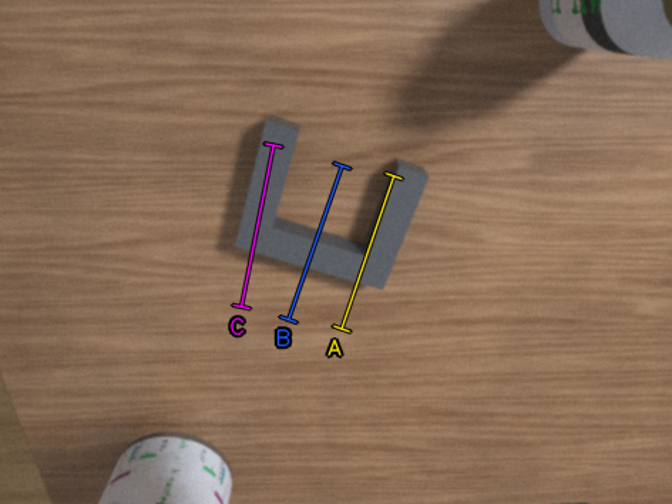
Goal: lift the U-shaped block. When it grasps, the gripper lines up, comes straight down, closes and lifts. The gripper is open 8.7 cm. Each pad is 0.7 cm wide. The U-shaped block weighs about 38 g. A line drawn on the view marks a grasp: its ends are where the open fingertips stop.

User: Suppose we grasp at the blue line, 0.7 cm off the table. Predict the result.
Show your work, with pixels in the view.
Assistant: Open fingertips: (288, 319) and (342, 165)
Way in: clear.
The fingers overlap it by 1.0 cm from their tips.
Width at the pads: 1.4 cm
Once gripped, the pads press on it head-on.
Weight: about 38 g
Center of mass: (325, 219), 1.7 cm horizontally from the middle of where it's gripped
The pads can hold that.
Answer: It's held firmly, and lifts cleanly.
